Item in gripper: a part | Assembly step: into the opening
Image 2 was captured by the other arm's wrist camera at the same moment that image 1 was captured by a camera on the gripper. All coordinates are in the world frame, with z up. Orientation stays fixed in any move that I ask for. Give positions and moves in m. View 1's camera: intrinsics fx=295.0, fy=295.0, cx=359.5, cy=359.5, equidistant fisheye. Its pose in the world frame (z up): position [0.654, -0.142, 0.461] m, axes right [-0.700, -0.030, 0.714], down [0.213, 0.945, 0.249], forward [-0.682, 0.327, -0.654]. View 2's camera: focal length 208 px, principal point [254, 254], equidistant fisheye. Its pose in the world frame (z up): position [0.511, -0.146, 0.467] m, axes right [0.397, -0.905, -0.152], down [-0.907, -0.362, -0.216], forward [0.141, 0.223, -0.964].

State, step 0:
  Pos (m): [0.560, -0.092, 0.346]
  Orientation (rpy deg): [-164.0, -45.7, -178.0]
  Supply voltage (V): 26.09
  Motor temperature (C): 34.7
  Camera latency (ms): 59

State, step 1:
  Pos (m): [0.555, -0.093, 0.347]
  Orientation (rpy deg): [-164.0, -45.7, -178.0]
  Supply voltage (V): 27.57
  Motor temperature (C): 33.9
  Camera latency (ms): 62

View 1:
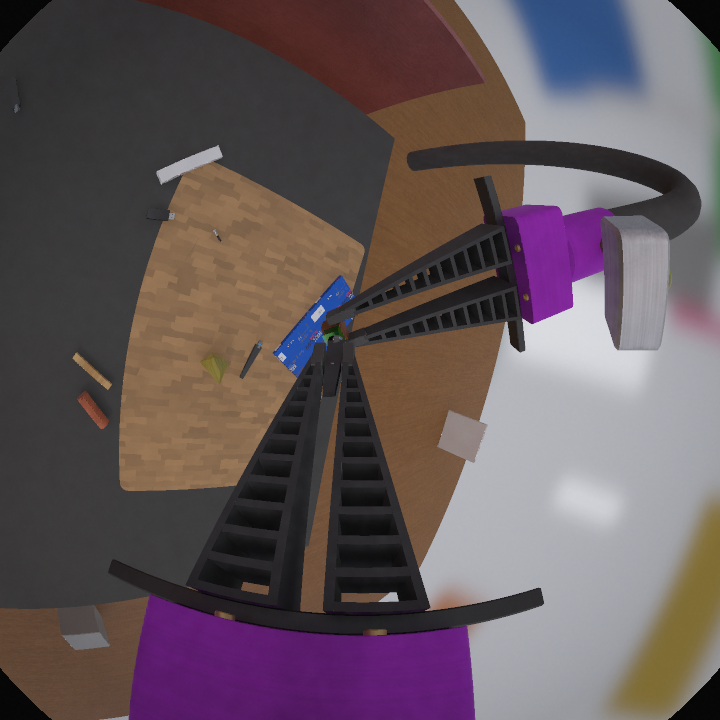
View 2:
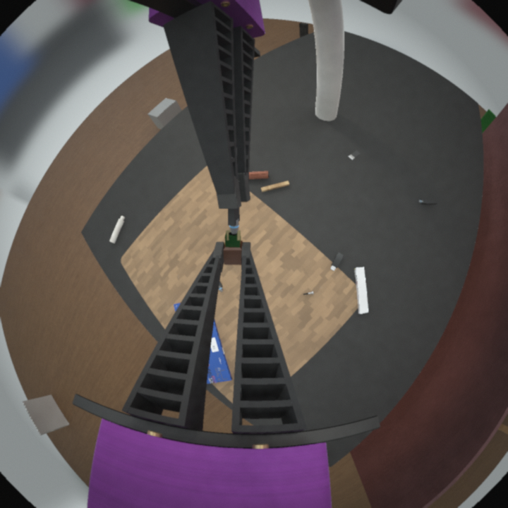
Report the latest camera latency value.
62 ms
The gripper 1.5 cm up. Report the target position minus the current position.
[0.000, 0.000, 0.015]
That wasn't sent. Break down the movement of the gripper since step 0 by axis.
[-0.005, -0.001, 0.001]
